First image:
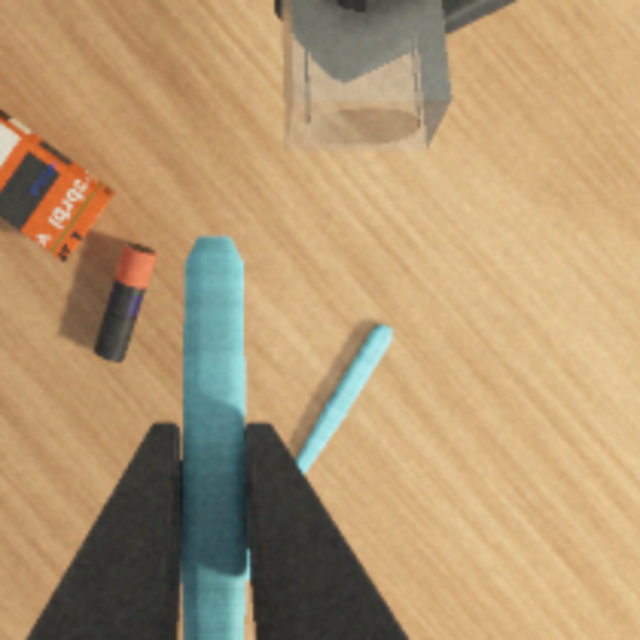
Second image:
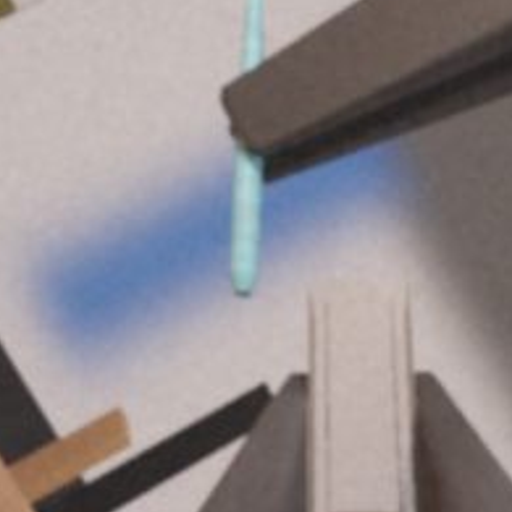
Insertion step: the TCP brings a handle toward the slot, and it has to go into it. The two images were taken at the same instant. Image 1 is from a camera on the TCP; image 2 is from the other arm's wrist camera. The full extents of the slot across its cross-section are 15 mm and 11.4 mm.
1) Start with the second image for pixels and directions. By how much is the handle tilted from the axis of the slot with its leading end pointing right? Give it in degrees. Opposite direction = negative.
0

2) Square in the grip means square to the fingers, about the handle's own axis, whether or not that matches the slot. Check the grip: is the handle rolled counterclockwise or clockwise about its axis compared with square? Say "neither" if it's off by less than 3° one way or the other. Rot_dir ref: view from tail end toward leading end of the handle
neither

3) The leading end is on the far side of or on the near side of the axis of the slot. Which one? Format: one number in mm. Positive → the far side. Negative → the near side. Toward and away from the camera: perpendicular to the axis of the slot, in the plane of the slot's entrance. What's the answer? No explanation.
+22

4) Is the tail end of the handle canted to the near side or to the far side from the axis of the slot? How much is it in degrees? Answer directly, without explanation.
0°
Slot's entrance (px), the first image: [363, 127]
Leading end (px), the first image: [213, 239]
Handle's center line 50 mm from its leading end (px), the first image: [213, 588]
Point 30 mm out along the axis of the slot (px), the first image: [377, 347]
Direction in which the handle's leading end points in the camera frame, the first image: [0.04, -0.92, 0.38]
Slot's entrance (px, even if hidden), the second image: [358, 298]
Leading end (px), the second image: [242, 293]
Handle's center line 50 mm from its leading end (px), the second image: [251, 85]
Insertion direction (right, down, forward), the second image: [-0.01, 0.88, -0.47]
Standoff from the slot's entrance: 8 mm
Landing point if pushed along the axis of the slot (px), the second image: [241, 334]
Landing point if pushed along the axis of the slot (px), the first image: [214, 189]
